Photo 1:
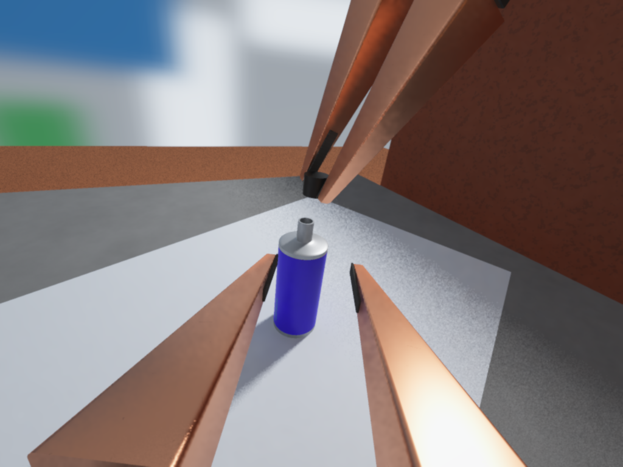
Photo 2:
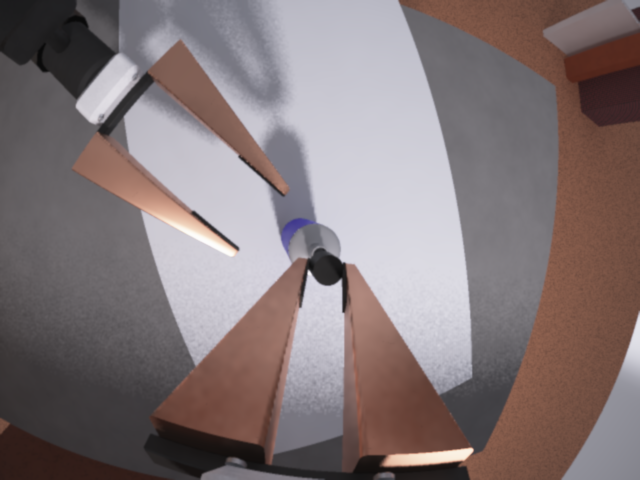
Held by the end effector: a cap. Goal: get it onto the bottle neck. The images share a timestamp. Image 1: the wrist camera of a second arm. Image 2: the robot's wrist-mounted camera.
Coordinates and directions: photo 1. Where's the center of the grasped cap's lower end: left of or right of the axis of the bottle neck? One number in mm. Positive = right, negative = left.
3.9
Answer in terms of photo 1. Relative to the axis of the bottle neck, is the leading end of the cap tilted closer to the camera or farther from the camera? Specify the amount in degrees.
1° closer
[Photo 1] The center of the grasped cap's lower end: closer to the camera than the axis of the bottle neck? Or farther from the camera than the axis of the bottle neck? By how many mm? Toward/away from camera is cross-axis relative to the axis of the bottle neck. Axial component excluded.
0.8 mm closer
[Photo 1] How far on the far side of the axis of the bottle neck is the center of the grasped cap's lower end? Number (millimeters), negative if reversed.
-0.8
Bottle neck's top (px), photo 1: (306, 220)
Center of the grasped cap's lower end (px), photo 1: (314, 194)
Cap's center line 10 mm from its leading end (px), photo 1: (316, 181)
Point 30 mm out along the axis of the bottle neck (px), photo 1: (310, 183)
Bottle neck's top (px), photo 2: (320, 254)
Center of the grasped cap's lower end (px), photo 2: (322, 265)
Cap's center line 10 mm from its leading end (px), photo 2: (326, 268)
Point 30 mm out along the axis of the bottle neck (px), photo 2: (330, 263)
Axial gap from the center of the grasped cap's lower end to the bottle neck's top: 22.0 mm
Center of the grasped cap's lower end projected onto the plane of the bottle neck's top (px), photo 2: (316, 258)
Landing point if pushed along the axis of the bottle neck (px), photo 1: (311, 221)
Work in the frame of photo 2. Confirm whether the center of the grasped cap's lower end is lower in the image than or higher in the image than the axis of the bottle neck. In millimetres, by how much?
2.5 mm lower
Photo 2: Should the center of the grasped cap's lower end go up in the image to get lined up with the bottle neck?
Yes
